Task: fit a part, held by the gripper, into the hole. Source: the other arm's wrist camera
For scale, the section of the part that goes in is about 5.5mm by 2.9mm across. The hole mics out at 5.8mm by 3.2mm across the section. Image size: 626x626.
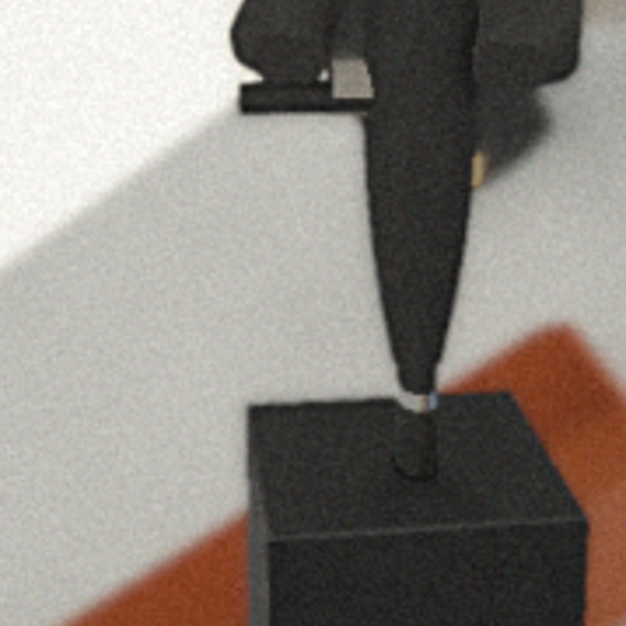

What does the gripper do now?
It's lined up and straight, so guide it straight in.

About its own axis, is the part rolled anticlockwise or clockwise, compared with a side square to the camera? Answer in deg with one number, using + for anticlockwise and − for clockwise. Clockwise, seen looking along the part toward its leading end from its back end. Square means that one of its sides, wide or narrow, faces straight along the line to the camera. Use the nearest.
10

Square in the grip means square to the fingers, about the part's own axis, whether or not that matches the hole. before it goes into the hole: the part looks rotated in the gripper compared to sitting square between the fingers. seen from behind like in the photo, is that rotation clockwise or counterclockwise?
counterclockwise
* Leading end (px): (415, 462)
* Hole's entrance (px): (415, 463)
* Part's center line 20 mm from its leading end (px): (419, 190)
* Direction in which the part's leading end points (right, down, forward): [-0.01, 0.97, 0.26]

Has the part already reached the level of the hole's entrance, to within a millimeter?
Yes
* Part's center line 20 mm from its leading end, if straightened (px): (419, 190)
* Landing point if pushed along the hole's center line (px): (415, 464)
